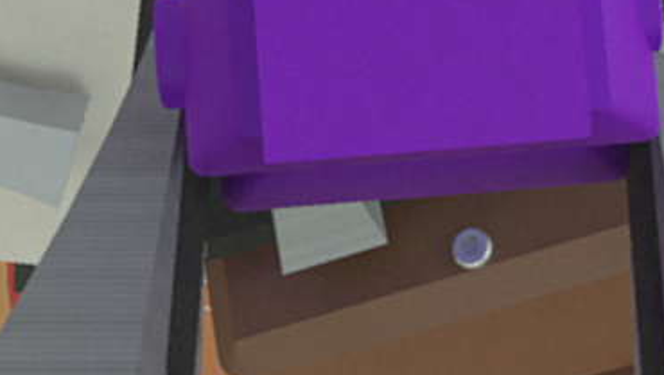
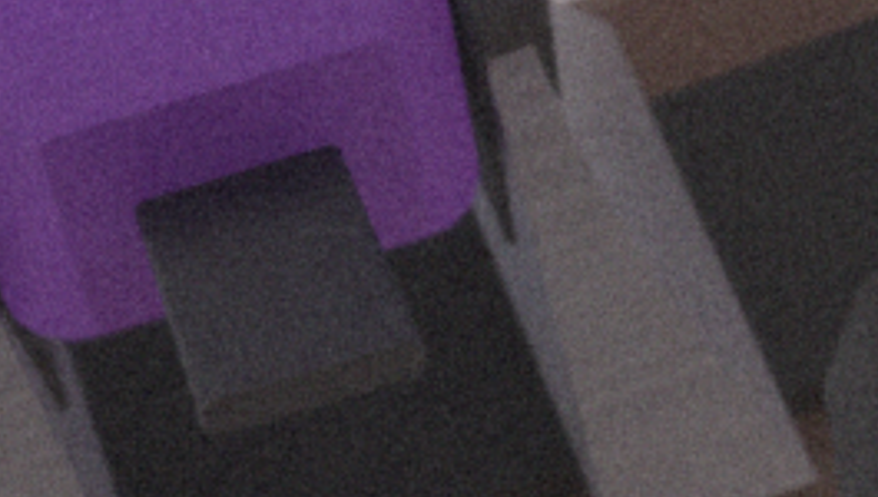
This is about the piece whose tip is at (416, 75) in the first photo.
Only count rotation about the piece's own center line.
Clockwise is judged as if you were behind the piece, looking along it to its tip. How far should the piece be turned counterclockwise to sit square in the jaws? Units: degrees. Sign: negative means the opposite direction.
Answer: -4.6
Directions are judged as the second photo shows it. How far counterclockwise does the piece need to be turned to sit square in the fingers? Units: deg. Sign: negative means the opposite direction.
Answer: 4.6
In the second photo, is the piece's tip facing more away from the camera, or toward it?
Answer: toward
